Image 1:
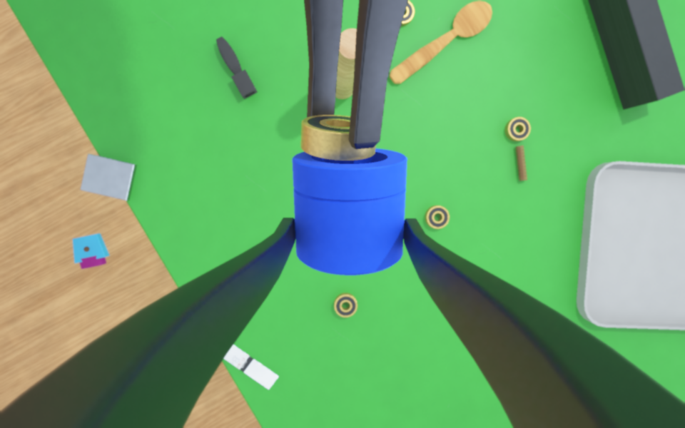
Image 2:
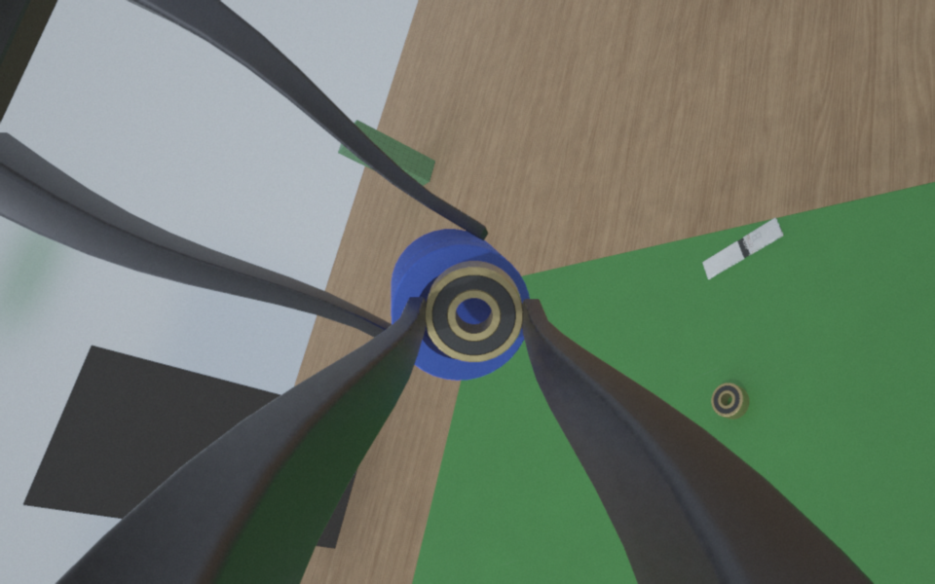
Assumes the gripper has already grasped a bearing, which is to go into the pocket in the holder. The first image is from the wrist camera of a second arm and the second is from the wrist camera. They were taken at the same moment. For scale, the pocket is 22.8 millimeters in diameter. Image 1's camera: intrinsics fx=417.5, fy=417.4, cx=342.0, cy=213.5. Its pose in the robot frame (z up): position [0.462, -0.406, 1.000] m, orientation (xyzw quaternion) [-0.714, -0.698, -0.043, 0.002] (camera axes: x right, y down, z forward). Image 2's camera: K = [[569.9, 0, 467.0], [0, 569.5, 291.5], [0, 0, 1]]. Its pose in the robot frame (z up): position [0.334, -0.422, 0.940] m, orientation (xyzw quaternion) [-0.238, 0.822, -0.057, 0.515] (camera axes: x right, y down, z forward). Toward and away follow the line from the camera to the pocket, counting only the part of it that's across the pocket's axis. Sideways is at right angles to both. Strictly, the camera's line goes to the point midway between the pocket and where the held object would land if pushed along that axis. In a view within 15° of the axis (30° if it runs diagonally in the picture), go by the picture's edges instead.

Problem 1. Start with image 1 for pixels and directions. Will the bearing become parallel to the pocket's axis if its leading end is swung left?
no
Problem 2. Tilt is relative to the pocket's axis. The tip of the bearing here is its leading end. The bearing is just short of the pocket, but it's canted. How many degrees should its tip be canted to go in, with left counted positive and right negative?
-5°
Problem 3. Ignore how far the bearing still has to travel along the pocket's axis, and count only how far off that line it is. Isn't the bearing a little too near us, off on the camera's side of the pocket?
No
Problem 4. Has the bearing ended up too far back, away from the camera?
Yes
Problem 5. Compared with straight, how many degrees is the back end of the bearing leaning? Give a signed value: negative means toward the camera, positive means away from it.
-7°
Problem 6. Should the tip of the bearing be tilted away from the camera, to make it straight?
No
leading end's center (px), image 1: [338, 148]
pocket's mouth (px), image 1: [349, 156]
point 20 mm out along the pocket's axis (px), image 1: [349, 86]
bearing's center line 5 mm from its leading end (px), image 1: [339, 132]
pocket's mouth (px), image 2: [462, 314]
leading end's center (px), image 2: [474, 306]
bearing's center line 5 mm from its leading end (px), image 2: [473, 312]
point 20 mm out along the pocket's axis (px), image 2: [474, 341]
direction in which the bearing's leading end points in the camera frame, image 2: [0.02, -0.24, 0.97]
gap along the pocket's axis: 2 mm
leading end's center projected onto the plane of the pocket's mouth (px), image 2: [472, 304]
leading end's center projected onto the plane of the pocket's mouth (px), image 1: [338, 155]
